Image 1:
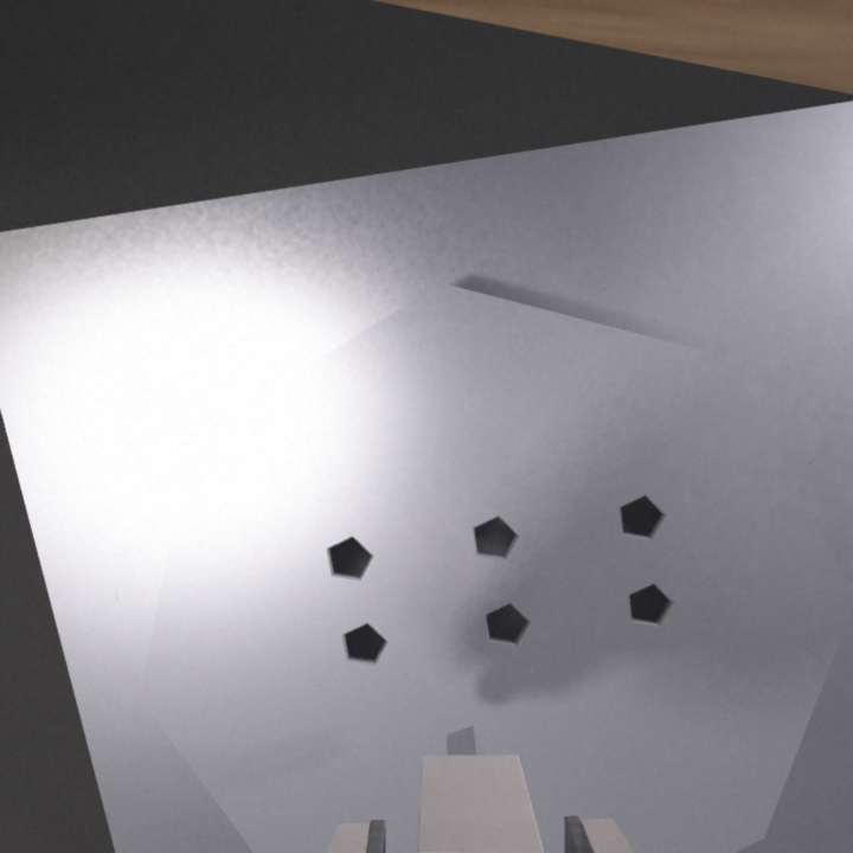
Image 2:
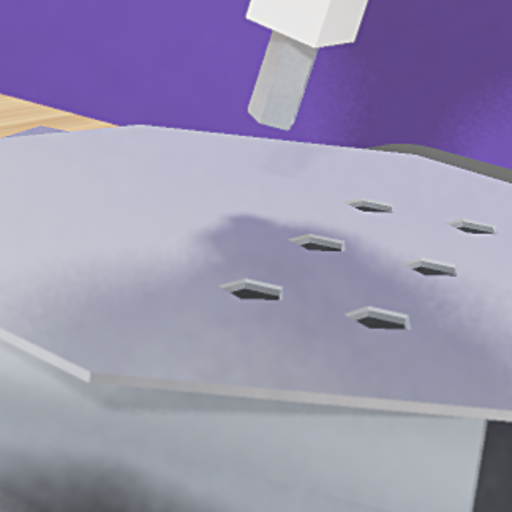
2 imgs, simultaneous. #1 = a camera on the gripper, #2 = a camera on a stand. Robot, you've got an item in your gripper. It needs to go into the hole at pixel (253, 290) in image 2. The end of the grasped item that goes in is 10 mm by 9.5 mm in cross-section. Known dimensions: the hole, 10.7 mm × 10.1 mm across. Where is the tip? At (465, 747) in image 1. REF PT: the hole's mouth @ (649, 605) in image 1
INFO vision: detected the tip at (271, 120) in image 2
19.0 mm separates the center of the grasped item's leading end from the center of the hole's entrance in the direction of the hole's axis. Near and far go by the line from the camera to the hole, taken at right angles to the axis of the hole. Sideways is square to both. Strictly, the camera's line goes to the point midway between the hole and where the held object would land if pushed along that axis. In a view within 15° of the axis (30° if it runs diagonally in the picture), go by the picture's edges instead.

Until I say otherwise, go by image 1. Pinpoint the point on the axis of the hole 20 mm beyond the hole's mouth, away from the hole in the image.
(683, 648)

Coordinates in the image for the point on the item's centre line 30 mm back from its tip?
(474, 831)

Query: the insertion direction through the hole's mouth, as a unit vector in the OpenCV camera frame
[0.00, -0.16, 0.99]

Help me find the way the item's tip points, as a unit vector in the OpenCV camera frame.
[0.02, 0.04, 1.00]

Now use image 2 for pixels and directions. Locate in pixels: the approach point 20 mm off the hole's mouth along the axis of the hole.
(267, 177)

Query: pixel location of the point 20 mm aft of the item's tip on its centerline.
(301, 27)

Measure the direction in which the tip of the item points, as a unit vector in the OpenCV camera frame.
[-0.31, 0.89, 0.32]

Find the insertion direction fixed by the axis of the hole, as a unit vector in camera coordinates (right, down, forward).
[-0.13, 0.96, 0.26]

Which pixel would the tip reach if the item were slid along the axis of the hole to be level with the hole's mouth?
(260, 211)

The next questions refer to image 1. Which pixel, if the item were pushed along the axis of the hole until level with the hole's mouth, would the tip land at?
(461, 696)

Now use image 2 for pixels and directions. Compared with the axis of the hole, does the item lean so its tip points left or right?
left

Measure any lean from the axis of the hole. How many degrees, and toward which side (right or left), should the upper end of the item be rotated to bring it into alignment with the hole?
10.7° to the left

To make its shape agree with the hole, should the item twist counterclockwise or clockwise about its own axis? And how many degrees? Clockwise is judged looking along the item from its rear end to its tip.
counterclockwise, 7.4 degrees

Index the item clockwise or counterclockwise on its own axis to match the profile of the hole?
counterclockwise

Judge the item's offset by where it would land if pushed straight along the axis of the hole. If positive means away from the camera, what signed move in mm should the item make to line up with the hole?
-52.5 mm

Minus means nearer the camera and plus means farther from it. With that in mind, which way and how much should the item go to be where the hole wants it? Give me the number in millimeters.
-52.5 mm

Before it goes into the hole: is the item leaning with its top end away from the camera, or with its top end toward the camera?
toward

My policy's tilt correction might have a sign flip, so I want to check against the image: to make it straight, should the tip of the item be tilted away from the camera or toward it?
The tip should be tilted toward the camera.

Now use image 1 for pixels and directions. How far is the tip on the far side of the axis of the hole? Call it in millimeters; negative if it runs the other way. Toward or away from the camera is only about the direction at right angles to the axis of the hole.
5.5

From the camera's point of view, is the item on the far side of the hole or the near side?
The far side

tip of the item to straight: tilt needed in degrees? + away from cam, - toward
-11.1°

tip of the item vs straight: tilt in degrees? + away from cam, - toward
+11.1°
